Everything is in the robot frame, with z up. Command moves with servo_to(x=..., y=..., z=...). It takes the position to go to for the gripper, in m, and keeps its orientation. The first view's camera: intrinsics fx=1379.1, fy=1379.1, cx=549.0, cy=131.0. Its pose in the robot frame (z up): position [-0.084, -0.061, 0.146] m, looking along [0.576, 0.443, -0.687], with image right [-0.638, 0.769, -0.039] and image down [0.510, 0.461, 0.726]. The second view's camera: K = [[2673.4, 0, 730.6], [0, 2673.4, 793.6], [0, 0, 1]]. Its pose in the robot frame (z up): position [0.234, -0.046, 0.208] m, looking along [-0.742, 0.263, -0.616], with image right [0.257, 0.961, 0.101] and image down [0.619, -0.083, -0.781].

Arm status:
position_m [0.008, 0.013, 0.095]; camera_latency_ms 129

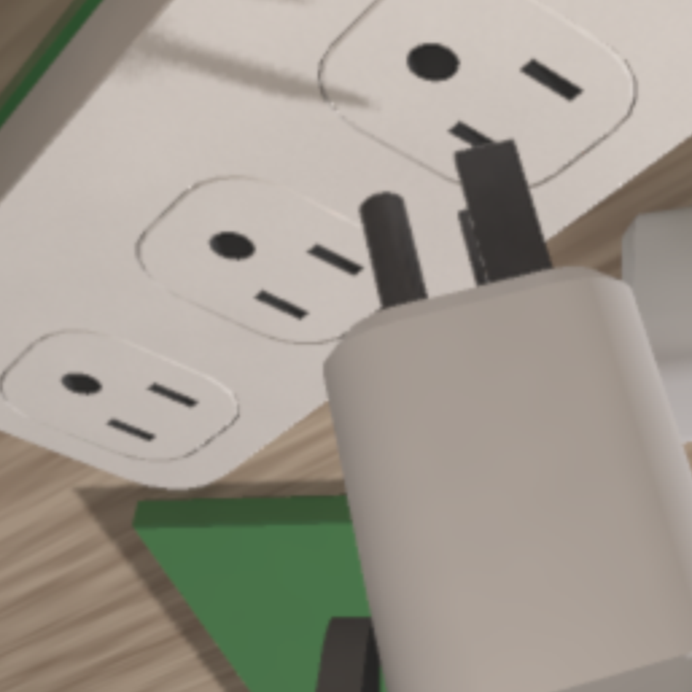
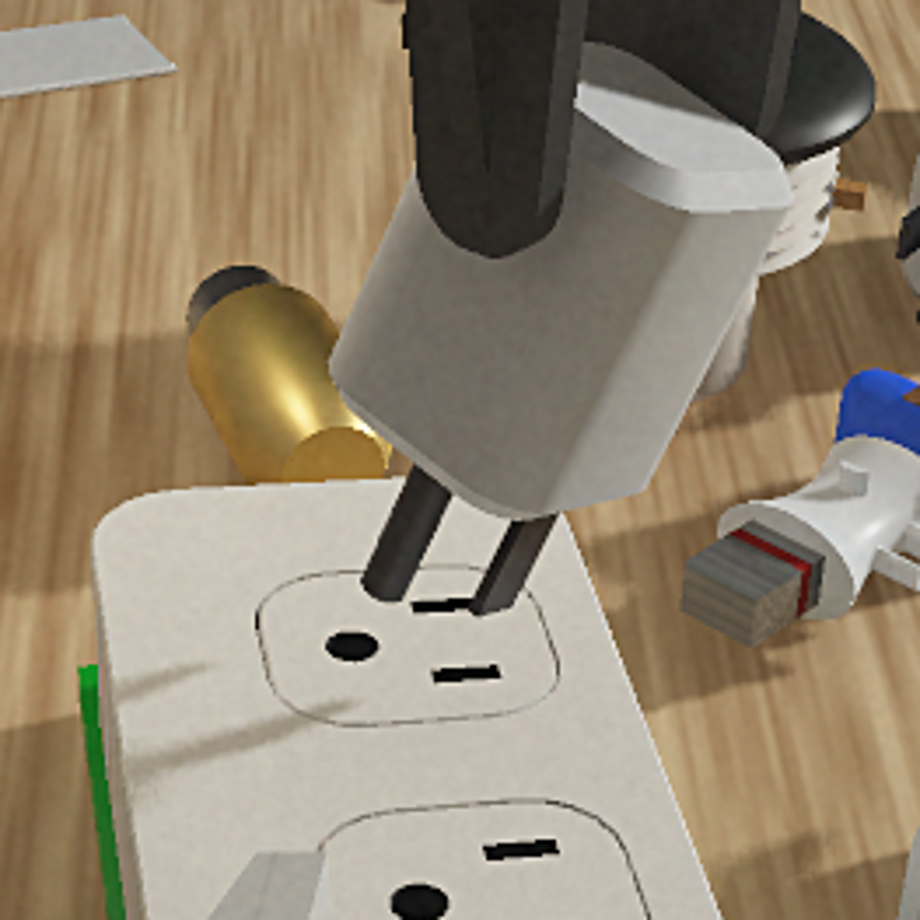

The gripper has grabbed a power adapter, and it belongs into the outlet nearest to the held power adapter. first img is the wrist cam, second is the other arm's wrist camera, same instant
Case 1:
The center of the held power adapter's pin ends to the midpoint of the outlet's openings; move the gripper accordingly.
servo_to(x=0.003, y=0.013, z=0.084)
